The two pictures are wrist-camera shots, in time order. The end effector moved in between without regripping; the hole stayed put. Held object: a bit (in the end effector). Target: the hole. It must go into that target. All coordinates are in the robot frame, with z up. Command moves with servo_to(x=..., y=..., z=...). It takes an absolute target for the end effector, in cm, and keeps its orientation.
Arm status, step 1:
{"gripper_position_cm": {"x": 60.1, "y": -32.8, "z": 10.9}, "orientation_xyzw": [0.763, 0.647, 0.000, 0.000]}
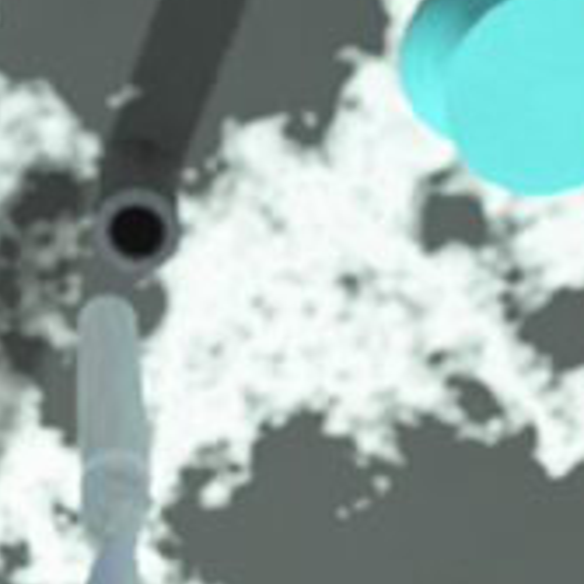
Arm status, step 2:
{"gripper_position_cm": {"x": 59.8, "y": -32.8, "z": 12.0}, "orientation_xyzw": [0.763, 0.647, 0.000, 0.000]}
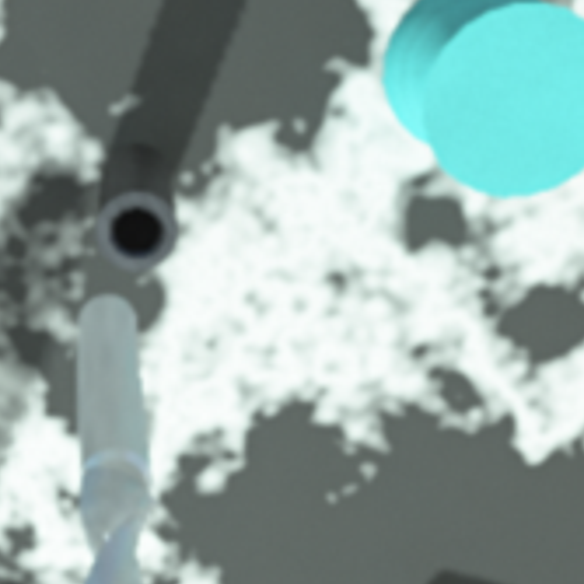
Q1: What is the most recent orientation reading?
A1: [0.763, 0.647, 0.000, 0.000]
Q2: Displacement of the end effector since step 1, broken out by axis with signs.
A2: {"x": -0.3, "y": 0.0, "z": 1.1}
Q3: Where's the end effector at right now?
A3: {"x": 59.8, "y": -32.8, "z": 12.0}
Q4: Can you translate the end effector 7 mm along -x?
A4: servo_to(x=59.1, y=-32.8, z=12.0)
